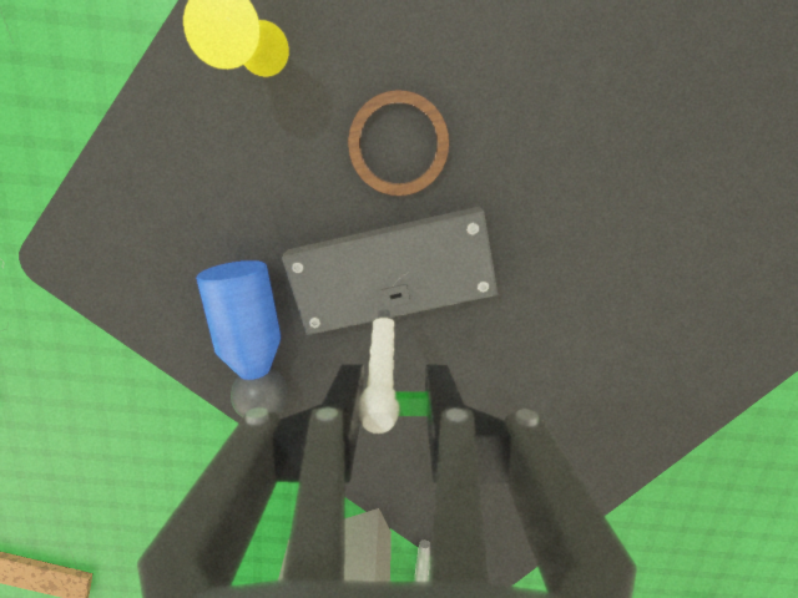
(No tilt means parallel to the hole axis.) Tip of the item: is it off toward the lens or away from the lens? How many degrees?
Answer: Toward the lens, 4°
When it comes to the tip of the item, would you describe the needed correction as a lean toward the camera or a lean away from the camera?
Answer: Away
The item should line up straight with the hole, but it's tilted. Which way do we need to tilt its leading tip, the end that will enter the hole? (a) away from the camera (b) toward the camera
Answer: a
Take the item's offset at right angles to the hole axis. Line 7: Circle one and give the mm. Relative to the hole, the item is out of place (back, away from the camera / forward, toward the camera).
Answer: Forward, toward the camera, 0.9 mm
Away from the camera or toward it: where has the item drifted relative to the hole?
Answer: Toward it
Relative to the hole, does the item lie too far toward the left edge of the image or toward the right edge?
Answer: It lies too far toward the left edge.
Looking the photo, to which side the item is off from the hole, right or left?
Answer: Left
